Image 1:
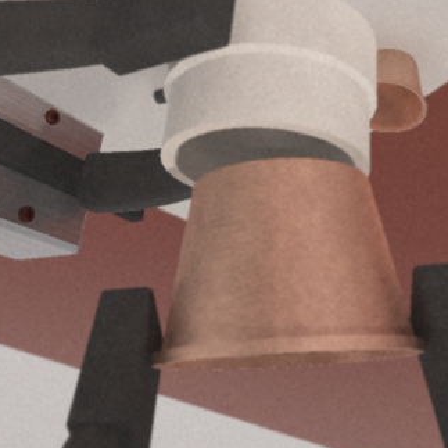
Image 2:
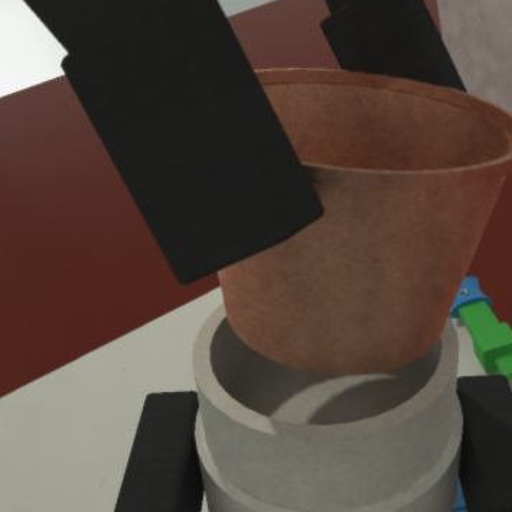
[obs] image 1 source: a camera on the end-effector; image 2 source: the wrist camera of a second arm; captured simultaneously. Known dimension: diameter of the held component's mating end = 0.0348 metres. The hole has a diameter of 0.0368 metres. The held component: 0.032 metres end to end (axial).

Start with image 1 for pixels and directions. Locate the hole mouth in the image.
[265, 168]
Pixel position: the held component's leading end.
[281, 187]
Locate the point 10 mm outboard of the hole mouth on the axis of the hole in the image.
[261, 215]
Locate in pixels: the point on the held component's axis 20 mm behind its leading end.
[285, 289]
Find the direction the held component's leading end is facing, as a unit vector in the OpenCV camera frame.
[-0.05, -0.92, 0.39]
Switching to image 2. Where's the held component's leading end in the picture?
[335, 306]
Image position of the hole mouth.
[325, 339]
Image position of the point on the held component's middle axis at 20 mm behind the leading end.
[346, 192]
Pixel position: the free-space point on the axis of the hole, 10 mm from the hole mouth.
[323, 287]
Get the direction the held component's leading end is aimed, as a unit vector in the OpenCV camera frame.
[-0.09, 0.90, 0.43]
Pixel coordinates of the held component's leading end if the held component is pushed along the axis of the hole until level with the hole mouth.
[336, 327]
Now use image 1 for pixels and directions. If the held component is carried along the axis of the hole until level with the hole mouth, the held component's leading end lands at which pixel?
[282, 168]
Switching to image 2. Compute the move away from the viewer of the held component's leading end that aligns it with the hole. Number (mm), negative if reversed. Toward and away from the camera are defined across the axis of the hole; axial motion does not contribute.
-3
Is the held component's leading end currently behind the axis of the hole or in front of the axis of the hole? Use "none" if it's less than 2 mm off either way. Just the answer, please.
Behind
